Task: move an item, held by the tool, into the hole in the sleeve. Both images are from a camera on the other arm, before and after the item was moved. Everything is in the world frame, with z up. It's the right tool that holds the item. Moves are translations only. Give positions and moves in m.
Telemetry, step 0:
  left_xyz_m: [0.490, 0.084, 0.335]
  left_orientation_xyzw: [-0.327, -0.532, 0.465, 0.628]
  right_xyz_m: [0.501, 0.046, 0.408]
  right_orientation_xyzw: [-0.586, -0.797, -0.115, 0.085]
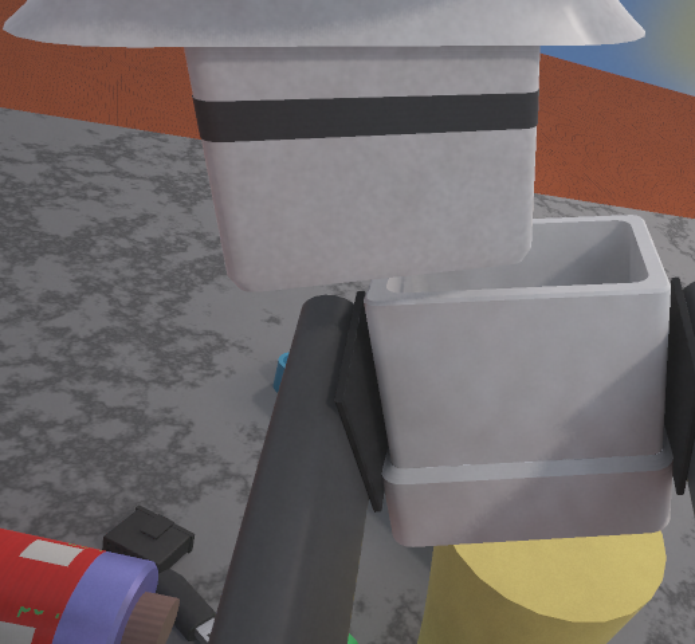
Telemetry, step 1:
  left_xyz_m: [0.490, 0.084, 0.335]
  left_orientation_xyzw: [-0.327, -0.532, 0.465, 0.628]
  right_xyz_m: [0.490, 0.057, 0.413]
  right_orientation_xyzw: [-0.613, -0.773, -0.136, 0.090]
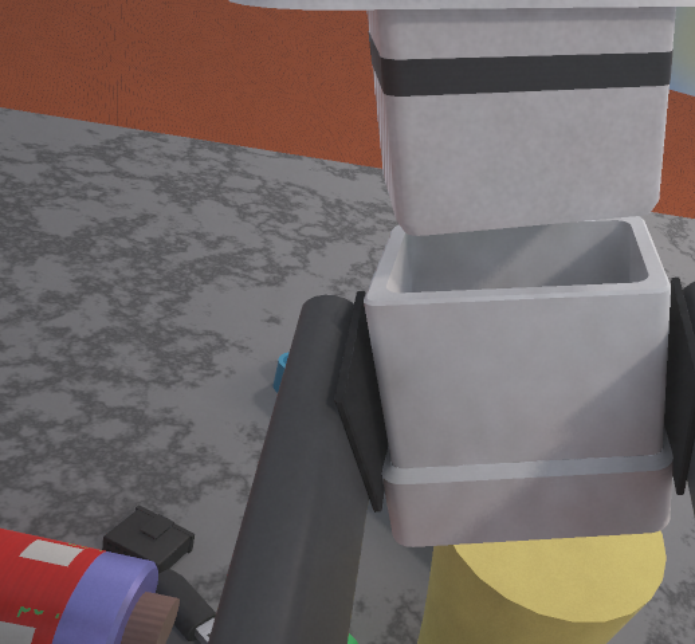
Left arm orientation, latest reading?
[-0.327, -0.532, 0.465, 0.628]
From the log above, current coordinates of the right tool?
[0.490, 0.057, 0.413]
